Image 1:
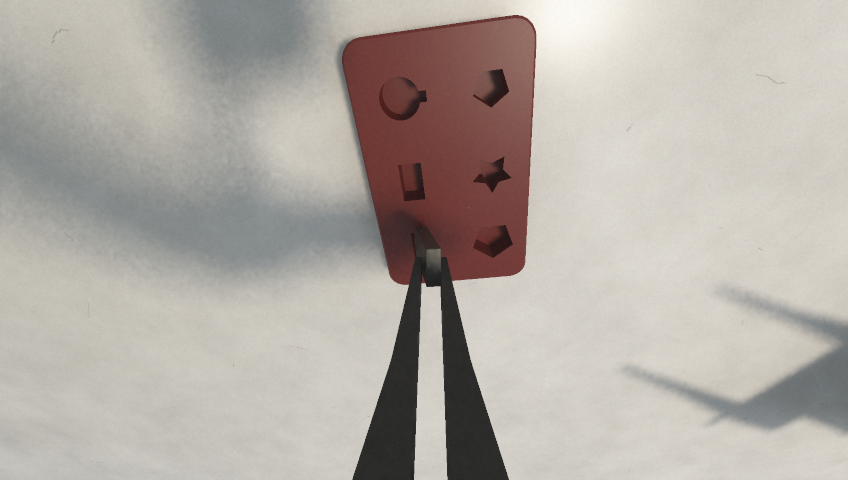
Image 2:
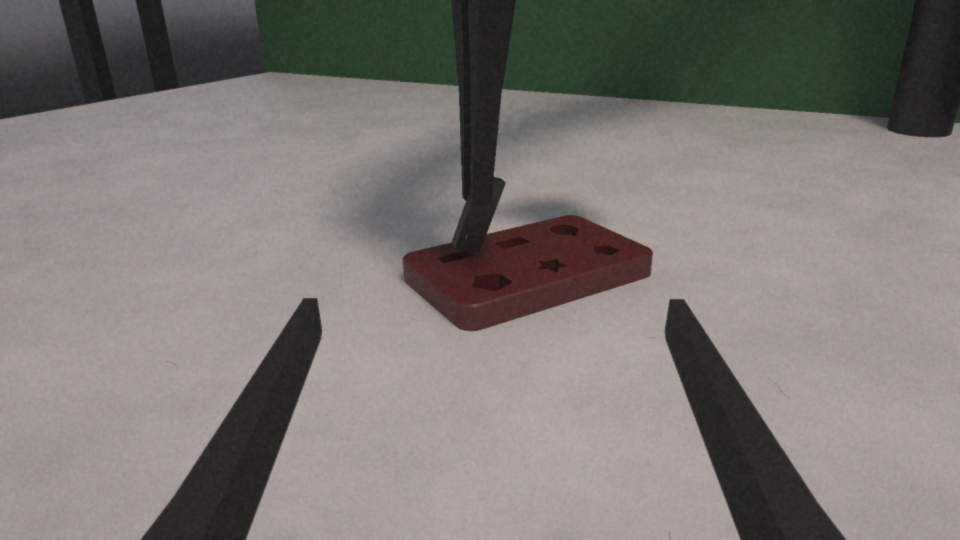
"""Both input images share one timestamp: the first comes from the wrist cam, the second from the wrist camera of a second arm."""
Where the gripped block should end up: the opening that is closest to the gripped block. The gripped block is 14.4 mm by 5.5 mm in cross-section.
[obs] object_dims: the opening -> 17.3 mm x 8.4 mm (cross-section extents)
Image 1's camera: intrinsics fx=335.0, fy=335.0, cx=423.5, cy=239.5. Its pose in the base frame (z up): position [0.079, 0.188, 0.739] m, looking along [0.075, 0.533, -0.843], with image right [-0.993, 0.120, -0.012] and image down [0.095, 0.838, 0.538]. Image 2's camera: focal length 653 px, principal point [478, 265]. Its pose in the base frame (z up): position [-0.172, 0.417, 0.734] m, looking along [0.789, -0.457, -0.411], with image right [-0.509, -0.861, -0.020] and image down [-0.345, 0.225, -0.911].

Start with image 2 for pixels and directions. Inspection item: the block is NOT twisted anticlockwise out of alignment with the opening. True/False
True
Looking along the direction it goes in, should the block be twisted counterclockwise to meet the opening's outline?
Yes.
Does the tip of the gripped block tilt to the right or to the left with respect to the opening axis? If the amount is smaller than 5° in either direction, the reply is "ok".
left
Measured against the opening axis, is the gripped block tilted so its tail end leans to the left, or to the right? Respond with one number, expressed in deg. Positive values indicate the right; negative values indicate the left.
20
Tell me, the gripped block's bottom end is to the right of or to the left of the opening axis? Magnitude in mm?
right, 5.2 mm
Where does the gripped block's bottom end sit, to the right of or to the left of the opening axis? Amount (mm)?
right, 5.2 mm
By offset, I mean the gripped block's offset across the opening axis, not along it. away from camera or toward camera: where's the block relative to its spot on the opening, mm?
away from camera, 2.2 mm
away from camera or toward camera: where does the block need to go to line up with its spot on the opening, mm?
toward camera, 2.2 mm
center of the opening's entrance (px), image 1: [421, 247]
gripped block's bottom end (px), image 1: [421, 241]
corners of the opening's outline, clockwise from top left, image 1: [410, 233], [428, 231], [432, 261], [415, 262]
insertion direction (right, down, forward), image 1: [0.01, -0.54, 0.84]
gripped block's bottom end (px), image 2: [465, 247]
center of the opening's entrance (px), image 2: [455, 256]
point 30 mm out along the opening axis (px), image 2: [453, 199]
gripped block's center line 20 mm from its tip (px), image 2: [478, 212]
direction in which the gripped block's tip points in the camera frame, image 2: [-0.33, 0.86, 0.39]
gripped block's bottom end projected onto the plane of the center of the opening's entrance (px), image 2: [465, 254]
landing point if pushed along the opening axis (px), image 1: [421, 237]
